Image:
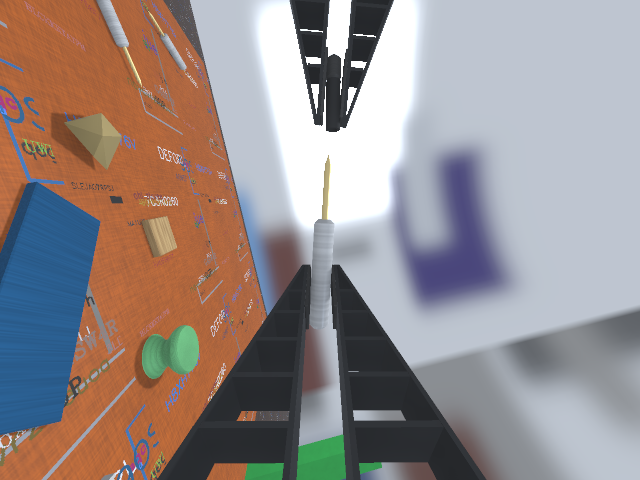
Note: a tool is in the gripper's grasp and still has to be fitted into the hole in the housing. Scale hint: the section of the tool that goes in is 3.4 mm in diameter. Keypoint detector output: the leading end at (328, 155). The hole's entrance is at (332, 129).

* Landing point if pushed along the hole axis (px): (328, 127)
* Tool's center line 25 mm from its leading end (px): (325, 205)
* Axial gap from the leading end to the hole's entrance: 13.4 mm
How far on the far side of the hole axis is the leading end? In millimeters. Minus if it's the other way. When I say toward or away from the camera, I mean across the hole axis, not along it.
-3.3
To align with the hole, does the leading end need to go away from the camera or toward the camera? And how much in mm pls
3.3 mm away
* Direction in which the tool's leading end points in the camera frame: [0.06, -0.99, -0.09]
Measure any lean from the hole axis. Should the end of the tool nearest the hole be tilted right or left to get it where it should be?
left
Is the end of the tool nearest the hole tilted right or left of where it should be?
right
